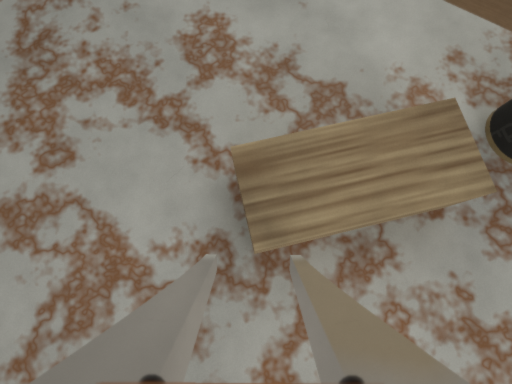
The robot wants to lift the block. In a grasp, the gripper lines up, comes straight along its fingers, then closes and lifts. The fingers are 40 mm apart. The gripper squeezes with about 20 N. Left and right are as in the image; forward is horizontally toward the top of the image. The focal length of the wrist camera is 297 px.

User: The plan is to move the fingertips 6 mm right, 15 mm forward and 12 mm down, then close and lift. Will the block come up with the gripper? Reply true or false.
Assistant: false

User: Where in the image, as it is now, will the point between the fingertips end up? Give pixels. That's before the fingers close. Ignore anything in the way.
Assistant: (262, 236)

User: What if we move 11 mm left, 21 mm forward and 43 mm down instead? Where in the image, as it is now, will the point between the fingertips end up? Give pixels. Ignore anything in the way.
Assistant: (237, 232)
